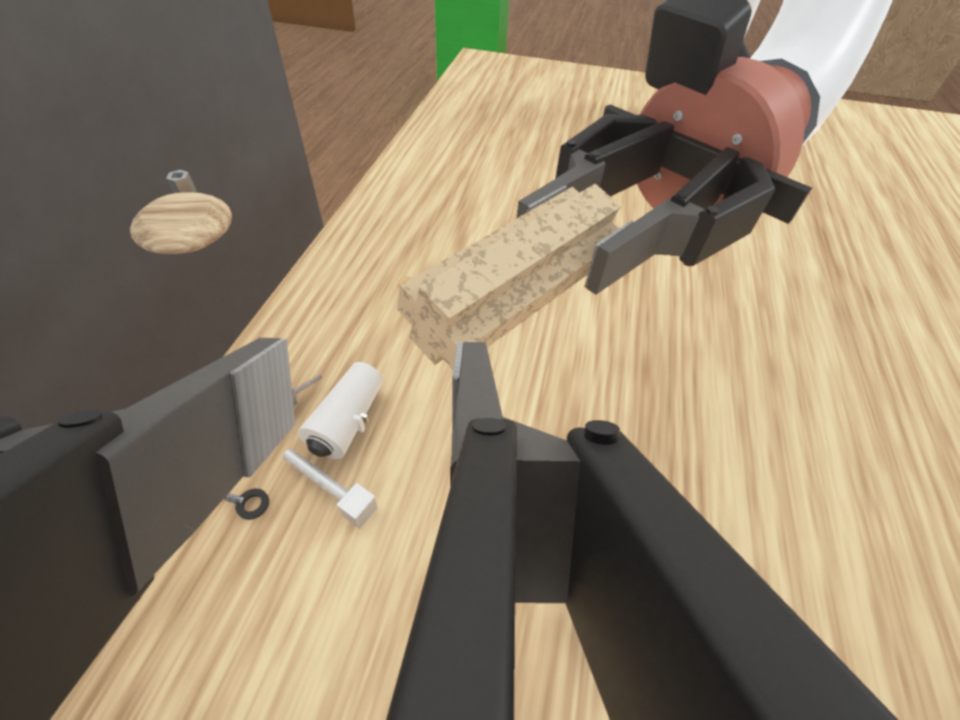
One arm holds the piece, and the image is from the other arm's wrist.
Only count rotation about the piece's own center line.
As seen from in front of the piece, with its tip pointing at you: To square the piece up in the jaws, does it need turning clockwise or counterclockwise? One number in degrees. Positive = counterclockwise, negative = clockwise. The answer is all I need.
15

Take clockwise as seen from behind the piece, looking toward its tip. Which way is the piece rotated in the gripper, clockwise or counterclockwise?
Counterclockwise

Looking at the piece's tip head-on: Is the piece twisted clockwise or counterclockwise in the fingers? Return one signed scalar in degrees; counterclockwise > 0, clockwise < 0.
-15

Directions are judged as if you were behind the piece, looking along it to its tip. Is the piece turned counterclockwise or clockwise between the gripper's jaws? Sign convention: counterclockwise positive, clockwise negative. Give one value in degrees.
15
